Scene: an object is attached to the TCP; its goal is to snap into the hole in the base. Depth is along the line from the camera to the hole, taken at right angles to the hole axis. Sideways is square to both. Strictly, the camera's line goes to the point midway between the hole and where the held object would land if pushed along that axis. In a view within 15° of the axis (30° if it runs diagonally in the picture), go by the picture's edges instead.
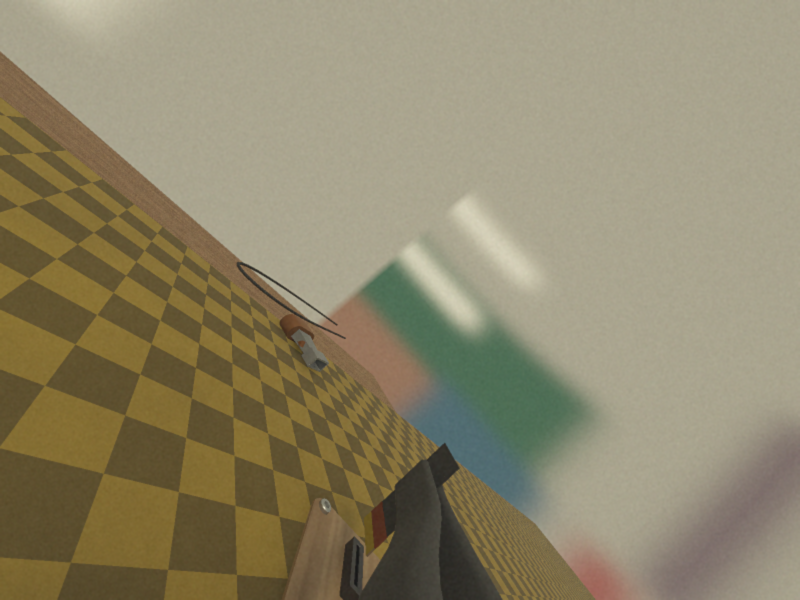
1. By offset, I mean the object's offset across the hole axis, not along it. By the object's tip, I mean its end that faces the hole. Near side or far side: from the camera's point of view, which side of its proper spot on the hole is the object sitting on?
Near side
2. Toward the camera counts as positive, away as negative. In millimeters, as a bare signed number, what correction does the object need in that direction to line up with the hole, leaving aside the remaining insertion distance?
-5.7
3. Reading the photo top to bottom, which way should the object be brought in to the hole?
Toward the bottom
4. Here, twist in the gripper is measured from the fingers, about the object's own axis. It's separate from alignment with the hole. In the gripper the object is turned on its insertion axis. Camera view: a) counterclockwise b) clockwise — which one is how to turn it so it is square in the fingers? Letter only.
b
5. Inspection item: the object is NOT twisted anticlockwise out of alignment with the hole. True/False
False
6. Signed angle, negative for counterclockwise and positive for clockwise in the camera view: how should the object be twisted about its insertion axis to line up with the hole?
6°
